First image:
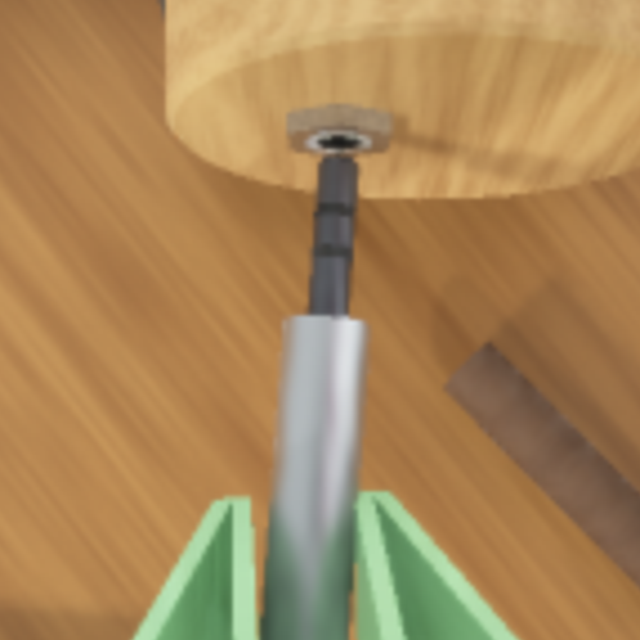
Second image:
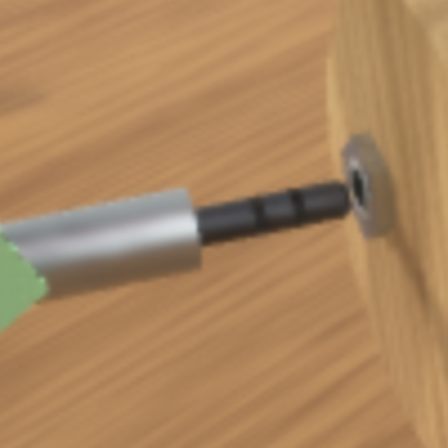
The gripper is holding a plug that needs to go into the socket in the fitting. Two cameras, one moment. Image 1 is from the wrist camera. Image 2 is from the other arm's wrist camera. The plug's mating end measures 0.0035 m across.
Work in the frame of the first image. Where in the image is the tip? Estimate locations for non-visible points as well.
[339, 158]
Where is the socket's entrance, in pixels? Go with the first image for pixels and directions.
[339, 142]
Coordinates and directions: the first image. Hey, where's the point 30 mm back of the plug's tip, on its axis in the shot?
[313, 517]
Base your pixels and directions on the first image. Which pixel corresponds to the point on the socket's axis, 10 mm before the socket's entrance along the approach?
[338, 261]
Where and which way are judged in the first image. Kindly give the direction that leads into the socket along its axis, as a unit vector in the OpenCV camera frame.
[0.00, -1.00, 0.08]
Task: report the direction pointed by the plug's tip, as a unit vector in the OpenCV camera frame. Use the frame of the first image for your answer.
[0.07, -0.99, 0.08]
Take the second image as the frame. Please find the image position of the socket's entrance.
[359, 188]
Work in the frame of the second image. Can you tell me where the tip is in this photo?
[347, 197]
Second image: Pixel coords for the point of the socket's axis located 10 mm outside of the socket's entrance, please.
[251, 212]
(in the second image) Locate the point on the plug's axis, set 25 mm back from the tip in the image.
[67, 254]
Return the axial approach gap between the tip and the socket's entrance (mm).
1 mm
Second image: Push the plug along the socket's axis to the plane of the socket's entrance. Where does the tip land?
[360, 194]
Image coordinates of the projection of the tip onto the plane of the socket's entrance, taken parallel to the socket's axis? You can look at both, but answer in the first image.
[339, 144]
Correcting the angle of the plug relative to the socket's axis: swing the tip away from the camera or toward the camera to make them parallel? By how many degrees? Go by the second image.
Away, 4°
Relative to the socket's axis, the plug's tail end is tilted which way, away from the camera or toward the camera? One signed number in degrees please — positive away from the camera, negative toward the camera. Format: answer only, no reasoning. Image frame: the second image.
4
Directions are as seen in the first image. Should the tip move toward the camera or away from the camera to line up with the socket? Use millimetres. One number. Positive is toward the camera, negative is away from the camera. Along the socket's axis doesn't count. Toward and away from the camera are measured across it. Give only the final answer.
1
